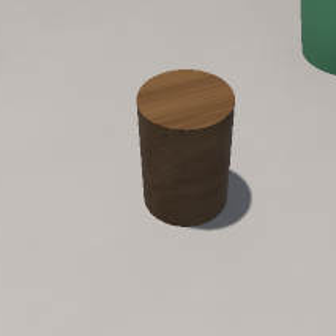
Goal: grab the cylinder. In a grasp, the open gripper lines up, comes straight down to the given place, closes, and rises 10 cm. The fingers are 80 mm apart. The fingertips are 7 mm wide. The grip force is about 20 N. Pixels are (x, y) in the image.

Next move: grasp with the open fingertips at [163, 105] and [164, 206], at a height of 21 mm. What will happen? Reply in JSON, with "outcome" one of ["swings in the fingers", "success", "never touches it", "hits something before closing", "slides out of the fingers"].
{"outcome": "success"}
